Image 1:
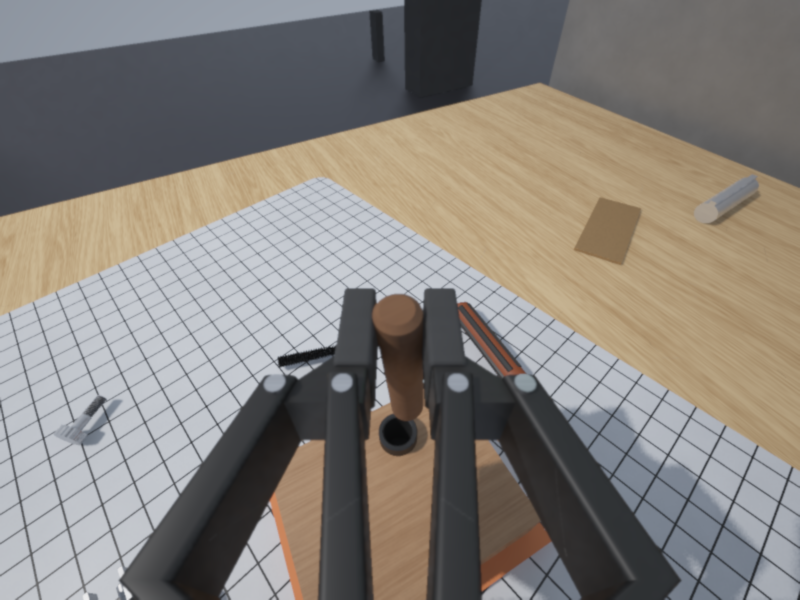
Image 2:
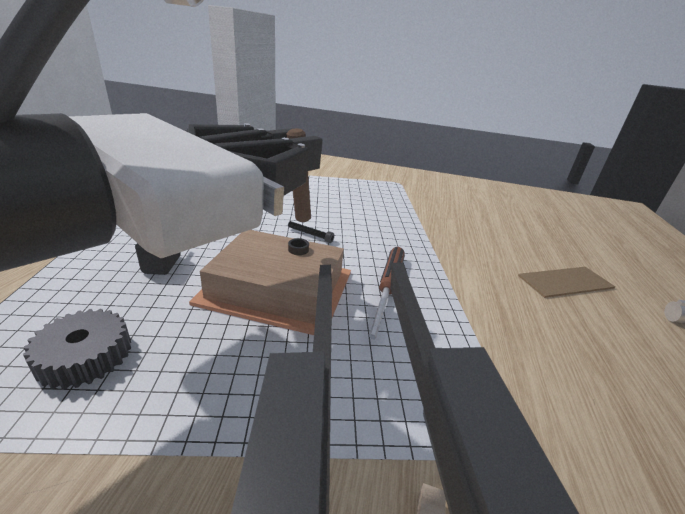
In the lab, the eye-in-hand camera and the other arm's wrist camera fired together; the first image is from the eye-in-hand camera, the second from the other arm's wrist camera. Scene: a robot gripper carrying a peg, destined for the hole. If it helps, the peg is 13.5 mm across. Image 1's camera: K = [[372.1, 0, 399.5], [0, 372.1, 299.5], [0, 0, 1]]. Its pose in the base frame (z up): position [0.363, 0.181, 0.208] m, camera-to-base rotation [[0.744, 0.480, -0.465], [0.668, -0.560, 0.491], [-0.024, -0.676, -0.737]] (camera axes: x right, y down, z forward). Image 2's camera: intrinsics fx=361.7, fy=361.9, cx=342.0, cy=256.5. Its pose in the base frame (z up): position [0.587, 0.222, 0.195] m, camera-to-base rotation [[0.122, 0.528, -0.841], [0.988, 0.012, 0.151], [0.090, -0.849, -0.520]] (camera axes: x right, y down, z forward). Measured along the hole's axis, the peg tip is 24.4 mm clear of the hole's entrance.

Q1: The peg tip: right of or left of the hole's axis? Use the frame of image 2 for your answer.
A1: Right
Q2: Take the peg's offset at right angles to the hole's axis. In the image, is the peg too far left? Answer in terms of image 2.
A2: No
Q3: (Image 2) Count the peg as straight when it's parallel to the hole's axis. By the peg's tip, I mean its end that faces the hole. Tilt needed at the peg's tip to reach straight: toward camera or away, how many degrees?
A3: Toward, 4°
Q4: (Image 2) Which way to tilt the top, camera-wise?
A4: Away from the camera.
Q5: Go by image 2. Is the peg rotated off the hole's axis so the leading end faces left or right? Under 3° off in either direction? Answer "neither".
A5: Right
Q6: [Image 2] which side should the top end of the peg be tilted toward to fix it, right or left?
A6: right
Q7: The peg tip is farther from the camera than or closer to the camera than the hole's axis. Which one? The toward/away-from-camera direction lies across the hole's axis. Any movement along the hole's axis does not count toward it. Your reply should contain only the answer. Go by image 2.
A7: Closer
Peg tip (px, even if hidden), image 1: (407, 406)
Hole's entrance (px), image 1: (397, 430)
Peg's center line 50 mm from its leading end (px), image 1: (401, 350)
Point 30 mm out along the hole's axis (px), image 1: (395, 400)
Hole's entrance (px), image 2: (298, 242)
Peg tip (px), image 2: (303, 219)
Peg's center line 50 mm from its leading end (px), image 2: (298, 161)
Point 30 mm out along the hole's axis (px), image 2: (299, 211)
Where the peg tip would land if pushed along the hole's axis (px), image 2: (302, 244)
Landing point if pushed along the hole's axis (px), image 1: (407, 430)
